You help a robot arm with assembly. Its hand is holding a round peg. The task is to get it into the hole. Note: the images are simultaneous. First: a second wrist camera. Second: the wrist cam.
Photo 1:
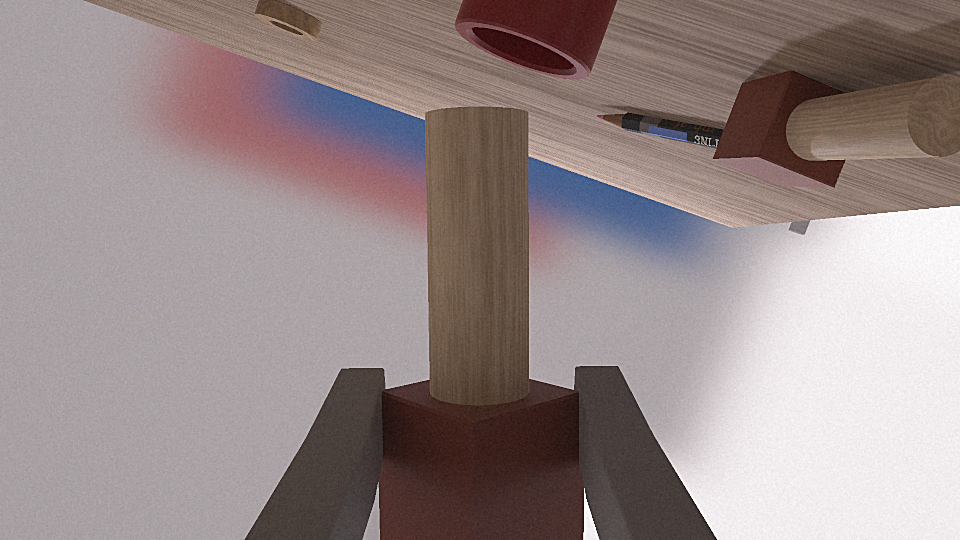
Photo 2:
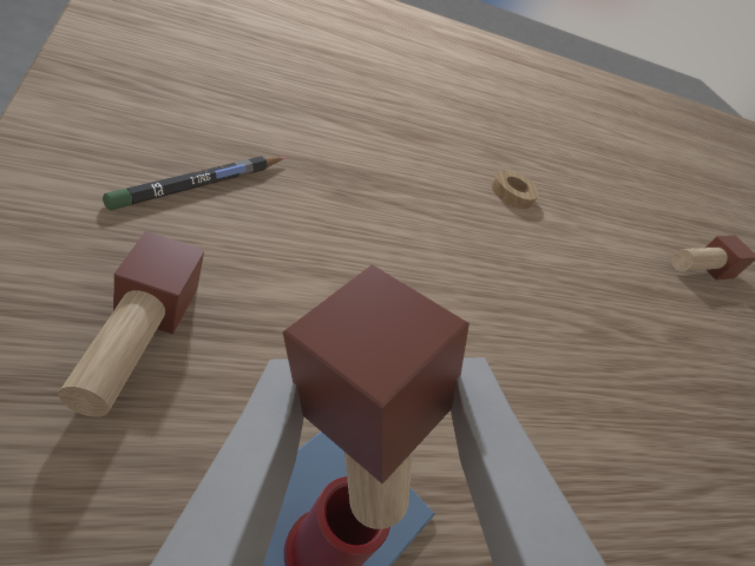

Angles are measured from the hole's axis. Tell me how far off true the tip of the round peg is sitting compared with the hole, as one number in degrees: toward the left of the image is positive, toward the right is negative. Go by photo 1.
20.4°

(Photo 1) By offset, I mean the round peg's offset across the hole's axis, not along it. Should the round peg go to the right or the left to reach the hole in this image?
The right

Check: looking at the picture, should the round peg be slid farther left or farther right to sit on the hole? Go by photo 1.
Farther right
